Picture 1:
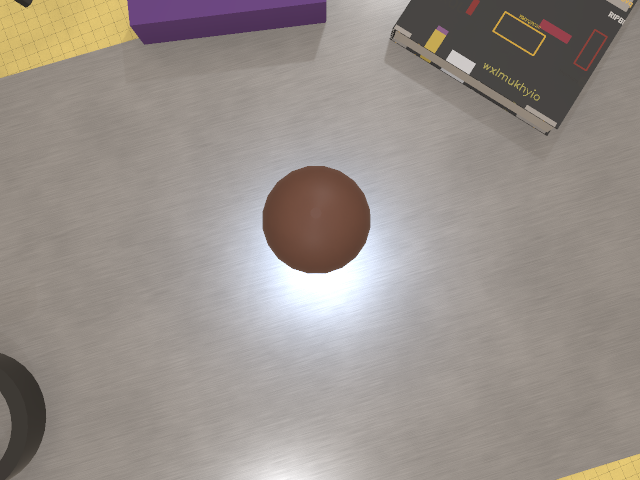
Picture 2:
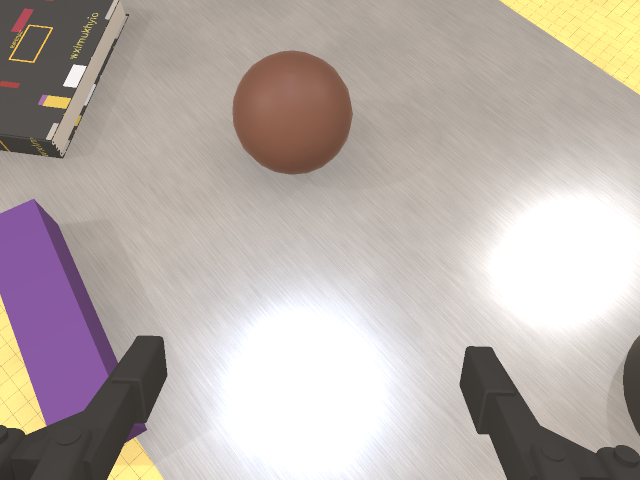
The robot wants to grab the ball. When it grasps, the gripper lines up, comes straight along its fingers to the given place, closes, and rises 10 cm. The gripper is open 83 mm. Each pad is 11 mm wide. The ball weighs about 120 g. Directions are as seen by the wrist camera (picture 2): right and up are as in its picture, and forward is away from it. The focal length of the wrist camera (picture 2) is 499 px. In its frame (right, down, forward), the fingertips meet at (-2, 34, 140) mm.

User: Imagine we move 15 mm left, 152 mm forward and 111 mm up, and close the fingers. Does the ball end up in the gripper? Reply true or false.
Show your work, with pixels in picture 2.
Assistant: Open fingertips: (219, 105) and (361, 110)
Their height above the table: 48 mm
Way in: clear.
The fingers overlap it by 24 mm from their tips.
Width at the pads: 67 mm
Once gripped, the pads press on it about 15° from head-on.
Weight: about 120 g
Center of mass: (292, 114)
The pads can hold that.
Answer: true

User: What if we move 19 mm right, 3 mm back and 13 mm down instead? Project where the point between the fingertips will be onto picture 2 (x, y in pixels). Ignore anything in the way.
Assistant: (384, 410)

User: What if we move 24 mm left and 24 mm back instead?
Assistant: (211, 386)

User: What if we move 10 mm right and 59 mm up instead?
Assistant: (349, 149)

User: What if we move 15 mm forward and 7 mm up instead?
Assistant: (315, 325)

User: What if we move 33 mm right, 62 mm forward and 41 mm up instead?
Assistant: (397, 222)

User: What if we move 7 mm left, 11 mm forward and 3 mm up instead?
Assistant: (292, 344)

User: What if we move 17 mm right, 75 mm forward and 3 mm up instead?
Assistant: (356, 312)

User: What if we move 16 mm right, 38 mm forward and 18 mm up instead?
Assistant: (359, 284)
